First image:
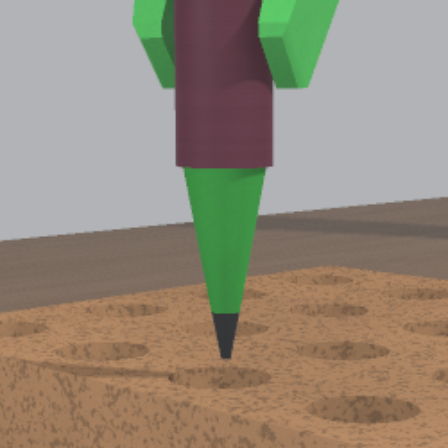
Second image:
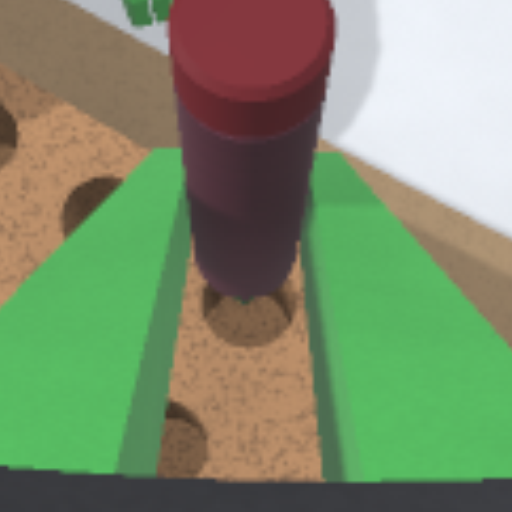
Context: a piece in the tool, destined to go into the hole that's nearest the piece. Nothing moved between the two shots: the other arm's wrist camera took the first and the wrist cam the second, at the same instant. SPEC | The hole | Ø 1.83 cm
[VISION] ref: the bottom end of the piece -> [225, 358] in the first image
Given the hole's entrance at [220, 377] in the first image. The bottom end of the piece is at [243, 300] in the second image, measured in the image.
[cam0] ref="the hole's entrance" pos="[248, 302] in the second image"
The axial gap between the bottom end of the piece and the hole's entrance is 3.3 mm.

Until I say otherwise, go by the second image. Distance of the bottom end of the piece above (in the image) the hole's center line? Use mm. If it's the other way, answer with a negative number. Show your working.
Leading end at [243, 300], hole at [248, 302]
Gap along the axis ≈ 3.3 mm
Pushed straight in, it lands at [243, 304]
Its miss has a component of 2.2 px down in the image
Scale that way ≈ 4.98 px/mm
Offset = 2.2 / 4.98 = 0.4 mm
Answer: -0.4
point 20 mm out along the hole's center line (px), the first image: [219, 264]
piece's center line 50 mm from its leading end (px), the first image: [224, 68]
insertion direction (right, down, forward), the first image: [0.00, 0.98, 0.19]
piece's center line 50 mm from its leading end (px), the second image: [246, 218]
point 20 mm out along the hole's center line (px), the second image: [250, 275]
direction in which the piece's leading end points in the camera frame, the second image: [-0.04, 0.50, 0.87]
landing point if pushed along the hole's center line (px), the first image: [226, 377]
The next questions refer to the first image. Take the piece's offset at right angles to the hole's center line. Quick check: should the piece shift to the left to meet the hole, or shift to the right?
It should shift to the left.
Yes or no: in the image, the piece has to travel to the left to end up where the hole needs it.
Yes
